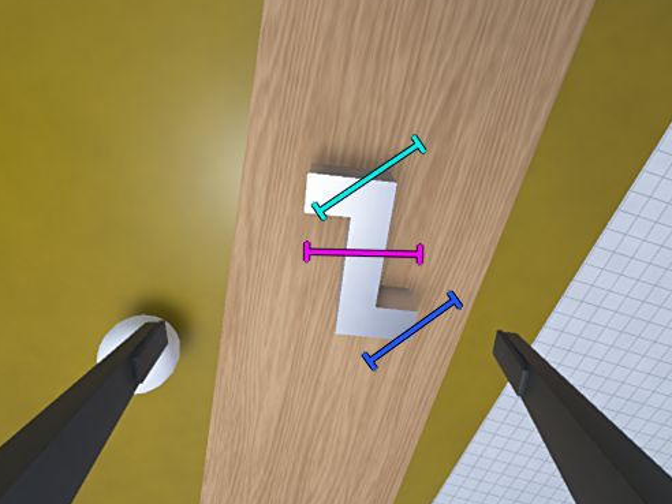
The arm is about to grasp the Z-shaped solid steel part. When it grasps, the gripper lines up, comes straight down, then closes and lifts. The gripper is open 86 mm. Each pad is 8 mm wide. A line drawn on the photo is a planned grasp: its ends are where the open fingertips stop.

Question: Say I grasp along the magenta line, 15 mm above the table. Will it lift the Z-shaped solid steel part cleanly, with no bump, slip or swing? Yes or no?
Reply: Yes
